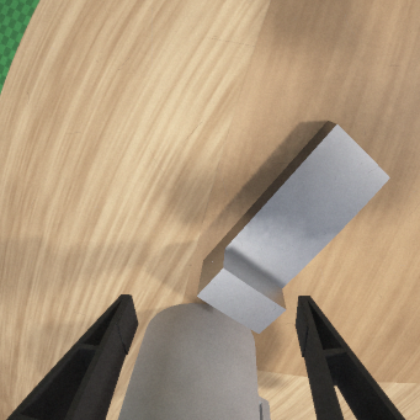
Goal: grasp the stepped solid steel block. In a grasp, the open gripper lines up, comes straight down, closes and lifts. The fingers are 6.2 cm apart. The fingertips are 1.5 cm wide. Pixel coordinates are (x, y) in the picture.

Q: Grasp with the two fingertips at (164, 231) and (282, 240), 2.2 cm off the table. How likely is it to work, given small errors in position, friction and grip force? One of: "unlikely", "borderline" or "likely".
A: unlikely
